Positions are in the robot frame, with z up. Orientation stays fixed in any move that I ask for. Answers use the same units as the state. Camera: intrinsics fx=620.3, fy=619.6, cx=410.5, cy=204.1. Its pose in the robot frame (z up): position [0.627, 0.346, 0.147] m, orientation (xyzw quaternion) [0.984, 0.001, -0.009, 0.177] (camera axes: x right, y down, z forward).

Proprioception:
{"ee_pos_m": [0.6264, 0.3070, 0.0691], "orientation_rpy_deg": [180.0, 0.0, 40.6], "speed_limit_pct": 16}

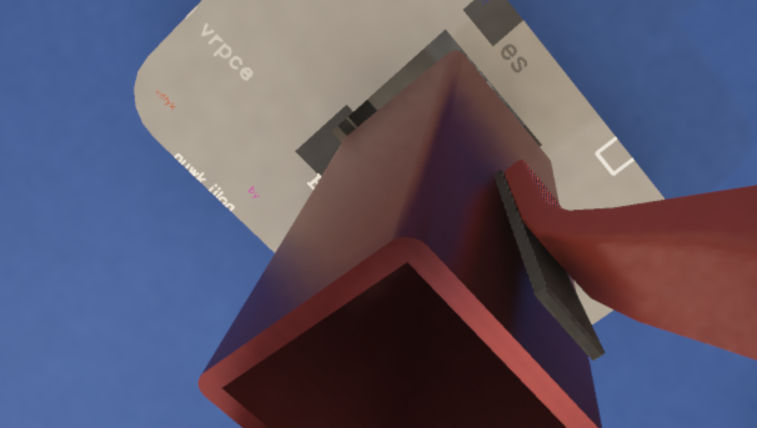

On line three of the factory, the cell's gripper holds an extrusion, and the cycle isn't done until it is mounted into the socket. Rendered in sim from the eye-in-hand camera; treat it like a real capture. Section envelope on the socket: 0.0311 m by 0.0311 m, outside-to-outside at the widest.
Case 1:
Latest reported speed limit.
16%
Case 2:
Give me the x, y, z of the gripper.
[0.6264, 0.3070, 0.0691]
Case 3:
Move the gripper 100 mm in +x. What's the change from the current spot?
[0.1000, 0.0000, 0.0000]
